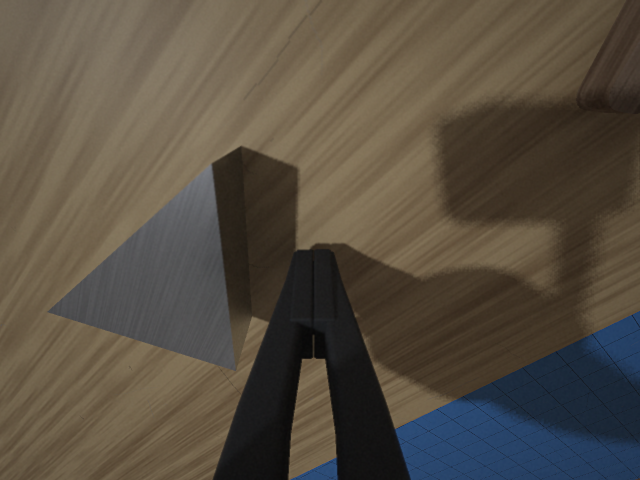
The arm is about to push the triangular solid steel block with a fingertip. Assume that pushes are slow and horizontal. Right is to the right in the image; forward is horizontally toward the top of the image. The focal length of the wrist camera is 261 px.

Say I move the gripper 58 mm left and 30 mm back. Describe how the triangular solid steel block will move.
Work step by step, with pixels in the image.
The push goes from (314, 268) to (199, 319).
In the image, it goes mostly left.
The center of mass is at (185, 271). Projected to the push's height, it's at (192, 262).
The push's line passes below the center of mass.
Pushing left, below the center of mass, turns it clockwise.
Answer: It slides, and turns clockwise by about 40° (seen from above).

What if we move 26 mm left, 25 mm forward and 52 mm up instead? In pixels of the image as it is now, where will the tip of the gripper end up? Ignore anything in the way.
(195, 308)
